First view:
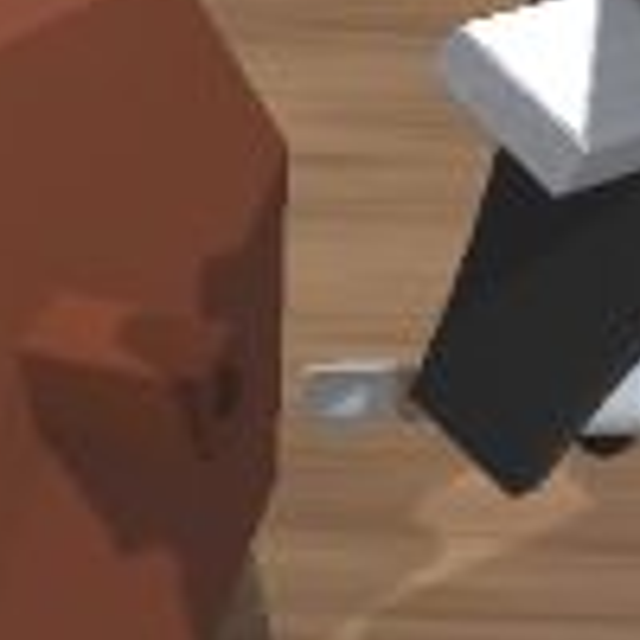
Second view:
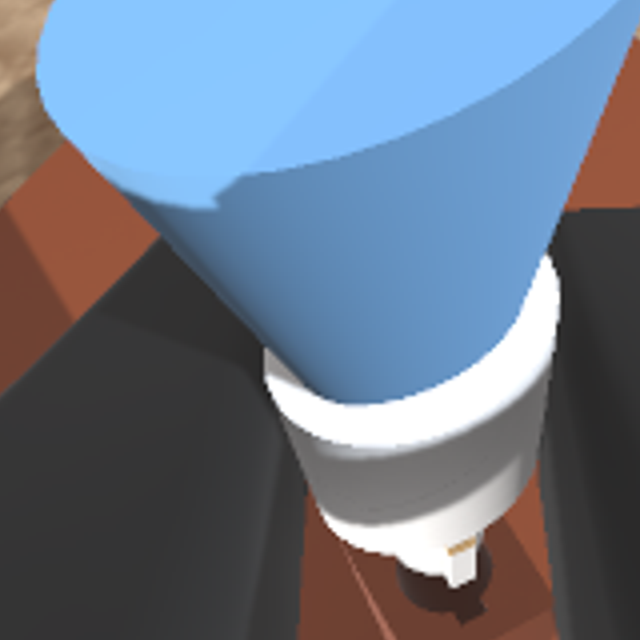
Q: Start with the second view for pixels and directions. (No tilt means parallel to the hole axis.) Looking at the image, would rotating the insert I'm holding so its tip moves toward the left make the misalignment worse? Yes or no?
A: Yes

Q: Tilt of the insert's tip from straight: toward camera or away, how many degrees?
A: Away, 15°

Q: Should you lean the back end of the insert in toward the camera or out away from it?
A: away

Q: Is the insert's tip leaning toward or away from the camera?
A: It's leaning away from the camera.

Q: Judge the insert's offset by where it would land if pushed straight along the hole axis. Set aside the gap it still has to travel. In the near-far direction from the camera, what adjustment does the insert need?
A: Move it farther from the camera.

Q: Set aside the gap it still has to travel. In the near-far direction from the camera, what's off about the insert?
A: It's too near the camera.
